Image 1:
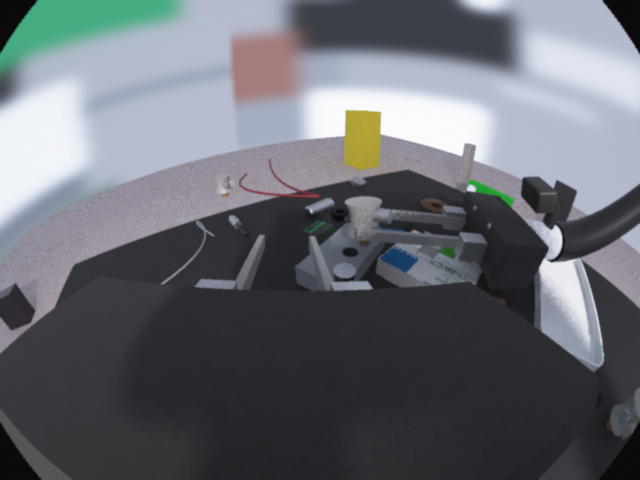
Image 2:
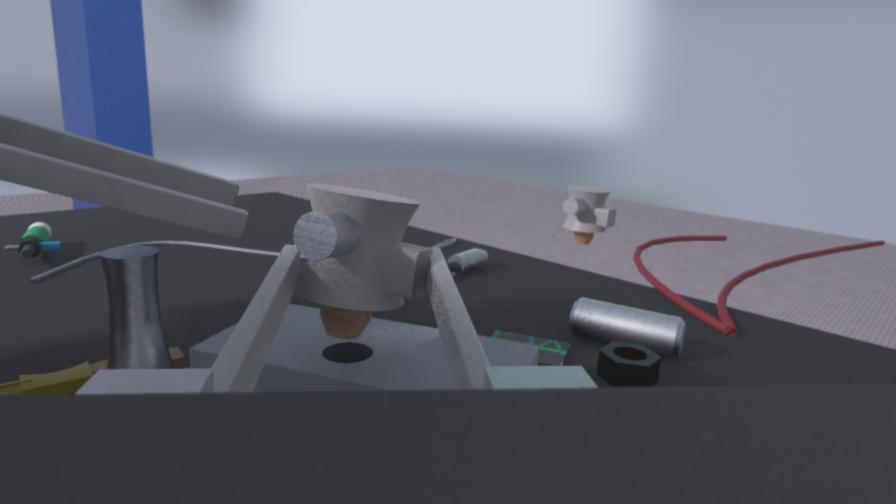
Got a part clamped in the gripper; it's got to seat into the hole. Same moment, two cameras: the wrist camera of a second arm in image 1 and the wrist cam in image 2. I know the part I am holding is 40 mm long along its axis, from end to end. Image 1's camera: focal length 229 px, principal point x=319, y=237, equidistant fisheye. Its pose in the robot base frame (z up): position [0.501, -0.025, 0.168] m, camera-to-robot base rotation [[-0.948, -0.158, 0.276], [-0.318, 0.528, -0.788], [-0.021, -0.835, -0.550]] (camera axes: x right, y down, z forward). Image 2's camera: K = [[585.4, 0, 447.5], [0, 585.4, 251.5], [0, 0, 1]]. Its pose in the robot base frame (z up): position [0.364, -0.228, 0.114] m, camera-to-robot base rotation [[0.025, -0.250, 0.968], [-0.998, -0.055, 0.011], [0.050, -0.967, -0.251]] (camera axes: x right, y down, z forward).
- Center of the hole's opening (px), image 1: x=350, y=252
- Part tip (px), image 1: x=364, y=244
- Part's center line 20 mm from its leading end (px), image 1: x=364, y=223
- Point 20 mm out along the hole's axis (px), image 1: x=351, y=234
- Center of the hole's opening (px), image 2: x=347, y=352
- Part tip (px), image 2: x=342, y=333
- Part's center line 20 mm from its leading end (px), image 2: x=353, y=265
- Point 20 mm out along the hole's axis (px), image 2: x=348, y=290
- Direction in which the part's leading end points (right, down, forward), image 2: [-0.17, 0.98, 0.14]
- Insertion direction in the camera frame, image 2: [-0.05, 0.97, 0.25]
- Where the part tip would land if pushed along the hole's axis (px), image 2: x=342, y=370
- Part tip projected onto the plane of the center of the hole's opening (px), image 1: x=363, y=253
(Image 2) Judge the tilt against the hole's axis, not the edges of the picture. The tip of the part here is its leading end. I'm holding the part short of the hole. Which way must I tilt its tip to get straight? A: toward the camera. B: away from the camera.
B
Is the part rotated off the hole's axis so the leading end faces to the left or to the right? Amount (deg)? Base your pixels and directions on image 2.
8° left
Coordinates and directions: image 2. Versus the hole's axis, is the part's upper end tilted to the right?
Yes
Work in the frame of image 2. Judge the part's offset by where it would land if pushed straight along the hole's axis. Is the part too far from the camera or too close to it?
Too close to the camera, by 12.2 mm.
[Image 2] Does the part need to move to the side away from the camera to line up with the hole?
Yes
